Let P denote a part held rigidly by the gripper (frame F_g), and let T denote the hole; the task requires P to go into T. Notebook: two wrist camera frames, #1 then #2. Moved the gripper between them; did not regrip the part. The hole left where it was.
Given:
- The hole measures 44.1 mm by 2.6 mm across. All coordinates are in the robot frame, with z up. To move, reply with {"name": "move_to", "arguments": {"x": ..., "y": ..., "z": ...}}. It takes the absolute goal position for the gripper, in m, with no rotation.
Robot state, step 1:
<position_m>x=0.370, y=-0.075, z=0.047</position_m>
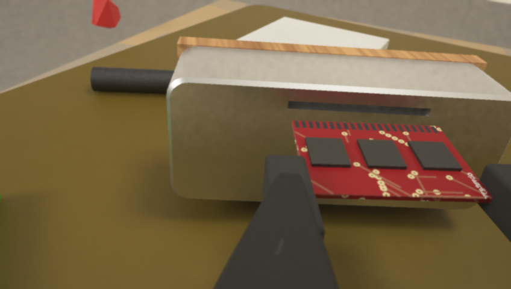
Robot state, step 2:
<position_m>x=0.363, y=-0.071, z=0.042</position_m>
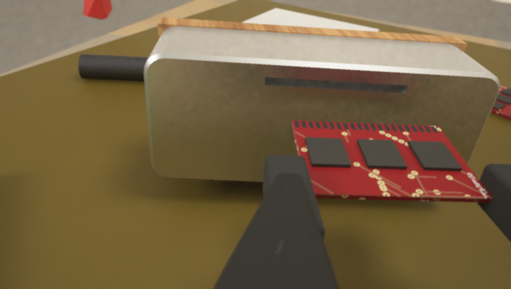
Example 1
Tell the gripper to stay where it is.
{"name": "move_to", "arguments": {"x": 0.363, "y": -0.071, "z": 0.042}}
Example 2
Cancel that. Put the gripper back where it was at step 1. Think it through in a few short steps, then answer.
Now at x=0.363, y=-0.071, z=0.042
Move by x=0.007, y=-0.004, z=0.005
x: 0.363 + 0.007 = 0.370
y: -0.071 - 0.004 = -0.075
z: 0.042 + 0.005 = 0.047
So: {"name": "move_to", "arguments": {"x": 0.370, "y": -0.075, "z": 0.047}}
